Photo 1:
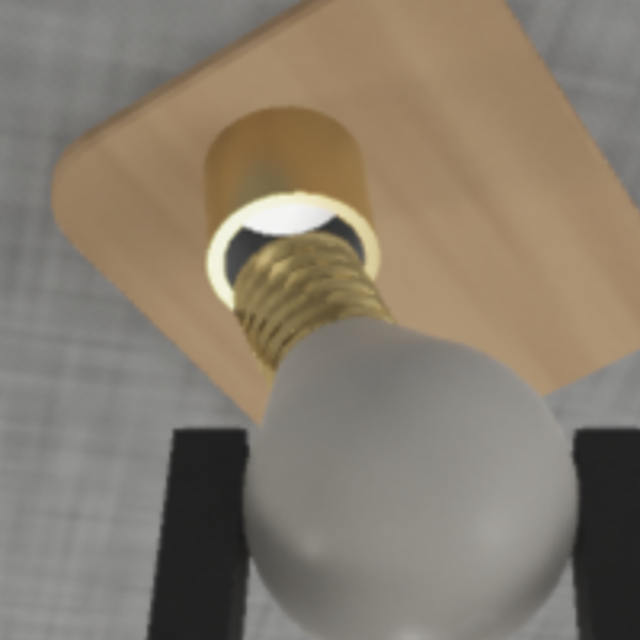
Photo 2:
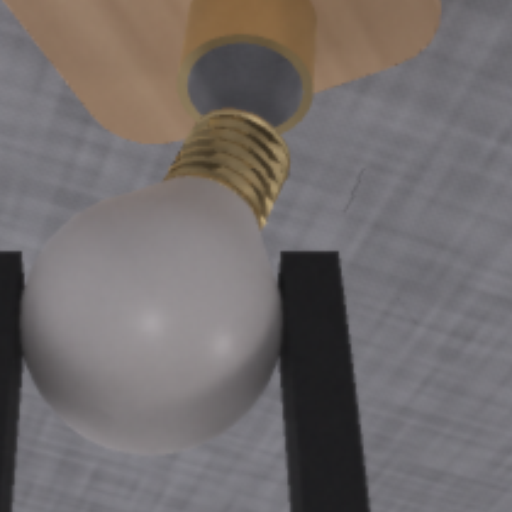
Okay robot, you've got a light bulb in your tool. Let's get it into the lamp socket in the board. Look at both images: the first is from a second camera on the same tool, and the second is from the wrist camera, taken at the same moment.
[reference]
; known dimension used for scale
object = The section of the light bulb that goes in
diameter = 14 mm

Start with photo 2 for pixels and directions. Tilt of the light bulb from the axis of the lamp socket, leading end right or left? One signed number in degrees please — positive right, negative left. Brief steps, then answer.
Leading end at (241, 148)
30 mm back along its center line: (156, 313)
If it were straight, that would be at (221, 326)
The difference has a component of 67.0 px left
At about 8.84 px/mm, that's 67.0 / 8.84 = 7.6 mm
Its tail end leans asin(7.6 / 30) = 15° that way, so its leading end points right
Answer: 15

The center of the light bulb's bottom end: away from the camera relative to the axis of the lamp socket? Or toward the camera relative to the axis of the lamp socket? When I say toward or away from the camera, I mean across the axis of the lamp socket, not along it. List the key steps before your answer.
Photo 2: leading end at (241, 148), lamp socket at (244, 89)
Photo 1: leading end at (295, 283), lamp socket at (294, 262)
Let g be the gap along the axis, d the offset away from photo 2's camera, and s the offset to the right in photo 2
s ≈ 0.4 mm
In photo 2 it looks 7.7 mm out along the axis: 0.64 g + 0.77 d = 7.7
In photo 1 it looks 2.1 mm out along the axis: 0.65 g - 0.76 d - 0.05 s = 2.1
Solving: g = 7.6 mm, d = 3.7 mm
Answer: Away
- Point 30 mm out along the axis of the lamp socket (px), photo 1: (318, 472)
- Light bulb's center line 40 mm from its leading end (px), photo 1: (447, 572)
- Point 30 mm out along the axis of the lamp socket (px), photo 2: (226, 255)
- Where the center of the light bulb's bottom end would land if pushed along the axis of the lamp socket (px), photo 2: (245, 110)
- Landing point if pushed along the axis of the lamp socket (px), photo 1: (289, 235)

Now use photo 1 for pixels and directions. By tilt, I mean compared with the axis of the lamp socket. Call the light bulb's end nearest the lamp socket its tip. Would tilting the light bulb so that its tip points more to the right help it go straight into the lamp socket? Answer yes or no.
yes

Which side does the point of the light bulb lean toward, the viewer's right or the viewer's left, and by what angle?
The viewer's left, 15°
